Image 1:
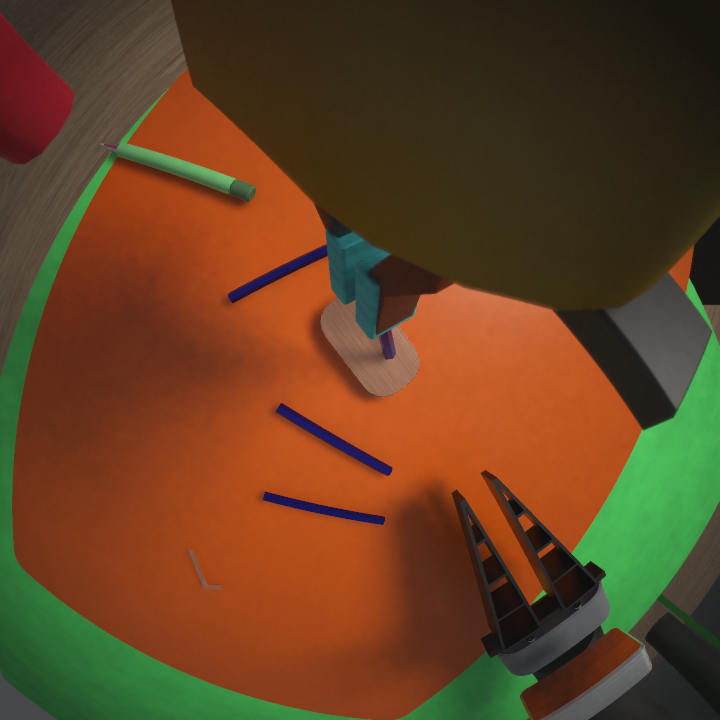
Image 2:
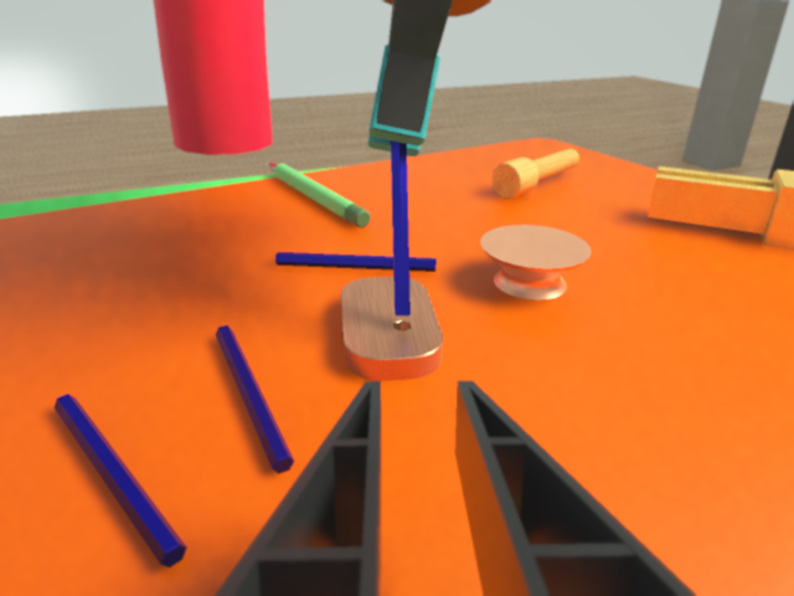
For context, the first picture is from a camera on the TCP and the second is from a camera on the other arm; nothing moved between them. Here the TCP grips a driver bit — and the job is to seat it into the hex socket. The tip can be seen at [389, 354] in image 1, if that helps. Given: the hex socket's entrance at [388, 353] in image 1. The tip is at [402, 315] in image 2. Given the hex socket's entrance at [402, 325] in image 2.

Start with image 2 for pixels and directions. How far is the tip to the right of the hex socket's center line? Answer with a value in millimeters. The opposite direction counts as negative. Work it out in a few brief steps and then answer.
Tip at [402, 315], hex socket at [402, 325]
Gap along the axis ≈ 4.0 mm
Pushed straight in, it lands at [402, 325]
Its miss has a component of 0.0 px to the left
Scale that way ≈ 2.96 px/mm
Offset = 0.0 / 2.96 = 0.0 mm
Final answer: 0.0
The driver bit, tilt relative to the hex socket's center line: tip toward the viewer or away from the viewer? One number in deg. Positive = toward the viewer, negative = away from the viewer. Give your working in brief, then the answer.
If it were straight, the driver bit would be seen about 59° from end-on
It's seen about 87° from end-on
Its rear end leans 87 - 59 = 28° away from the viewer, so its tip points toward the viewer
Final answer: +28
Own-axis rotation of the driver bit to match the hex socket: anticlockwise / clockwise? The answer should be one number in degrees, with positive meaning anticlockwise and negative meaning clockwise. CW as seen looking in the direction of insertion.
+3
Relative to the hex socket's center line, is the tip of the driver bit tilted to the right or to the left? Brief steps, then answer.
Tip at [402, 315]
50 mm back along its center line: [399, 166]
If it were straight, that would be at [404, 169]
The difference has a component of 6.4 px to the left
At about 3.18 px/mm, that's 6.4 / 3.18 = 2.0 mm
Its rear end leans asin(2.0 / 50) = 2° that way, so its tip points to the right
Final answer: Right
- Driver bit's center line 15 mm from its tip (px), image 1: [387, 343]
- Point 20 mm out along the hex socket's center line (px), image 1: [397, 356]
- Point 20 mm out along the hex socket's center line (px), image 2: [403, 272]
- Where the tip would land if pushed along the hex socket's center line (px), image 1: [388, 353]
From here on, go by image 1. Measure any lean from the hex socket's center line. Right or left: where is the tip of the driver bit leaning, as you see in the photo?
right
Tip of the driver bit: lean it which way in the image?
Left
